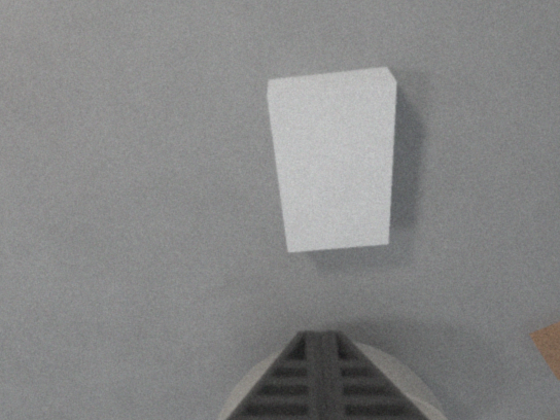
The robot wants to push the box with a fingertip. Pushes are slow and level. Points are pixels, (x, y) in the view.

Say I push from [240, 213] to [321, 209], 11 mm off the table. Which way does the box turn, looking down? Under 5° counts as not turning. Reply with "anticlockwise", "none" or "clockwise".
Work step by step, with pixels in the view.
In the view, it goes mostly right.
The center of mass is at [332, 168].
The push's line passes below the center of mass.
Pushing right, below the center of mass, turns it counterclockwise.
Answer: anticlockwise
